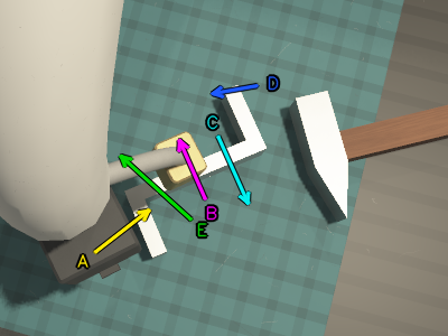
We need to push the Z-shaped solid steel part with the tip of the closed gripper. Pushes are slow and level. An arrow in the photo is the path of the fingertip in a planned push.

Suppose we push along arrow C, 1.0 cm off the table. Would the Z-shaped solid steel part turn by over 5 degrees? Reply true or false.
true
